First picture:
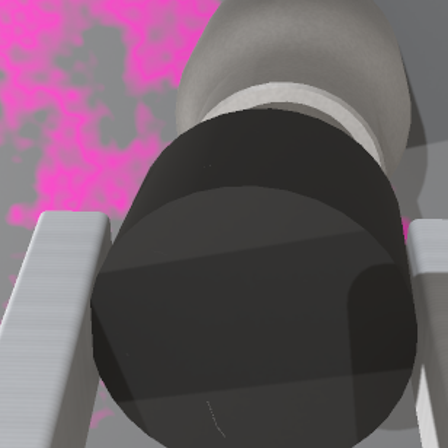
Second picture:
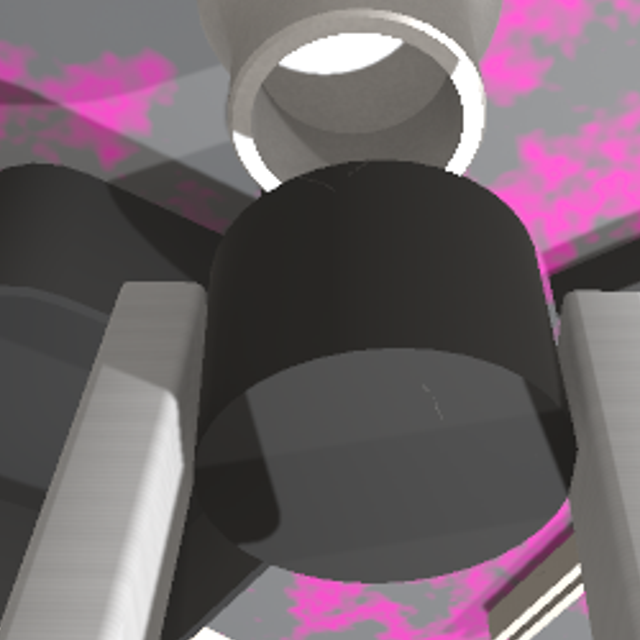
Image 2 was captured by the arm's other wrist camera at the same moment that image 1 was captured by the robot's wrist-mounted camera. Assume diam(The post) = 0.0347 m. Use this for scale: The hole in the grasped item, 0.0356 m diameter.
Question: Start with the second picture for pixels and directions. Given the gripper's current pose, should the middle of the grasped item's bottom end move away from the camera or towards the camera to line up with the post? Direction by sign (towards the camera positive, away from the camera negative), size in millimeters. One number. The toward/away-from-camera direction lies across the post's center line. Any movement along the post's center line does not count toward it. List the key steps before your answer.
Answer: The second picture: leading end at (375, 287), post at (357, 126)
The first picture: leading end at (266, 236), post at (283, 182)
Let g be the gap along the axis, d the offset away from the second picture's camera, and s the offset to the right in the second picture
s ≈ 0.9 mm
In the second picture it looks 18.9 mm out along the axis: 0.59 g + 0.81 d = 18.9
In the first picture it looks 8.0 mm out along the axis: 0.38 g - 0.91 d + 0.13 s = 8.0
Solving: g = 27.9 mm, d = 3.0 mm
=> 3.0
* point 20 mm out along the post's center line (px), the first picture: (276, 232)
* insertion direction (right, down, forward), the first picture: [0.07, -0.39, 0.92]
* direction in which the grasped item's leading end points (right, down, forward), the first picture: [0.07, -0.39, 0.92]
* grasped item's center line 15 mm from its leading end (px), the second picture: (381, 384)
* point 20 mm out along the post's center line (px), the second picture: (363, 224)
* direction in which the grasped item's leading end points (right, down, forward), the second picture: [-0.05, -0.68, 0.73]
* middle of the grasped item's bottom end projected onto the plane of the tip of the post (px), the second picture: (366, 144)
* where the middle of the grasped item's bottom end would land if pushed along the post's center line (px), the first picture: (277, 165)

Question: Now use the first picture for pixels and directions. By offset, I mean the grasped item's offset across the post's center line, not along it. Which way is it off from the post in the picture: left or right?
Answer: Left

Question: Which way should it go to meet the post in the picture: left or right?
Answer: Right

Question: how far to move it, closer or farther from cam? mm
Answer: farther, 2.9 mm

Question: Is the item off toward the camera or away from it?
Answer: toward
